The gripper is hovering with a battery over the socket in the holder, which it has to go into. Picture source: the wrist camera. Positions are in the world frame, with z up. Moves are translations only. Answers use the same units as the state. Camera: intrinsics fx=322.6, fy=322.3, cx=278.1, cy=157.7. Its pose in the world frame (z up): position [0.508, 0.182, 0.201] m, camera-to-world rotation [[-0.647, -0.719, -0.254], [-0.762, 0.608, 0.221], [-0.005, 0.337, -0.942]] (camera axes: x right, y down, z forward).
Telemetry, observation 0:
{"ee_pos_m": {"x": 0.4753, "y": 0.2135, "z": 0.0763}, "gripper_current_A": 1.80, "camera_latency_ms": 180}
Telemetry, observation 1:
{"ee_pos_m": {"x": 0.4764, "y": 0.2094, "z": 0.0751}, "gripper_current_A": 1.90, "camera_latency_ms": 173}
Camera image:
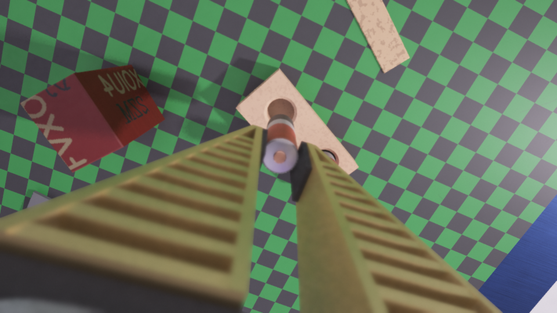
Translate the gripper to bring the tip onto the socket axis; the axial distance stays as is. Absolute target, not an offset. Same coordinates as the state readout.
{"x": 0.4792, "y": 0.2070, "z": 0.0751}
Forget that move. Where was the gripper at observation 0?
{"x": 0.4753, "y": 0.2135, "z": 0.0763}
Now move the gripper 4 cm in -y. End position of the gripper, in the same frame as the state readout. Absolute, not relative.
{"x": 0.4764, "y": 0.1694, "z": 0.0751}
